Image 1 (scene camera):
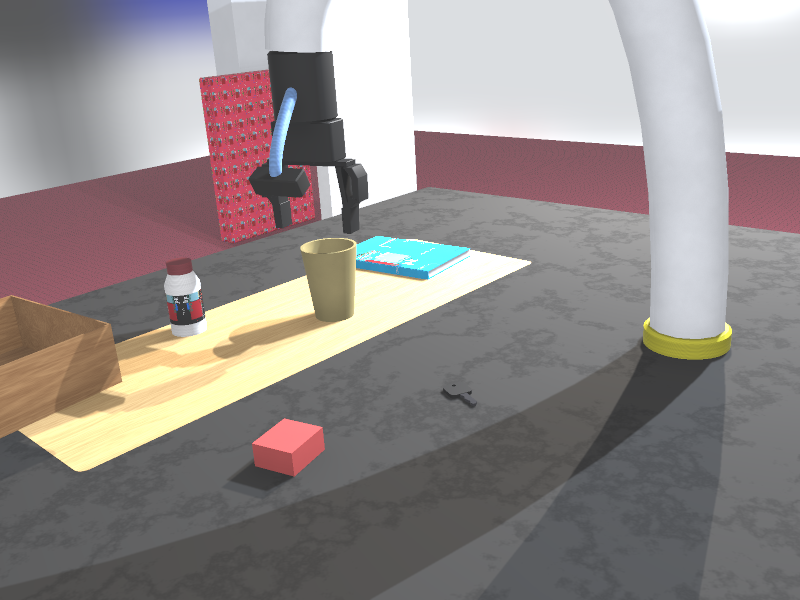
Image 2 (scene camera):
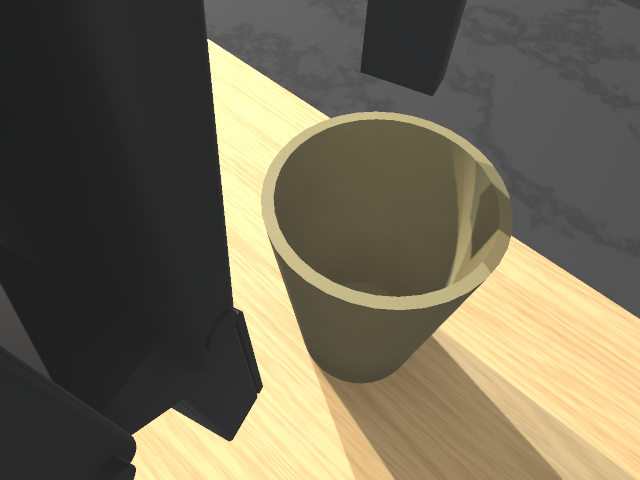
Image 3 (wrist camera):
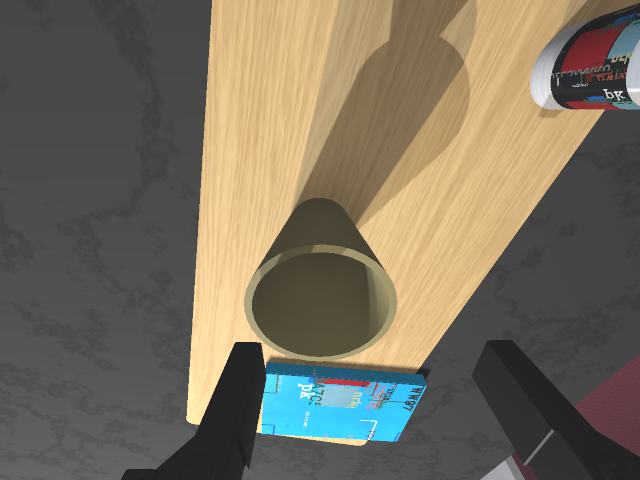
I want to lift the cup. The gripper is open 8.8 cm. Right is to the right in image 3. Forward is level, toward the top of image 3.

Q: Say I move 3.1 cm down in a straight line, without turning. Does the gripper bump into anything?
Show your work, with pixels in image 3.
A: Path of the gripper's tip: (371, 359) to (359, 305)
Height above the table: 10.9 cm to 7.7 cm
After 1.8 cm, a finger hits the cup at (270, 341).
Answer: Yes
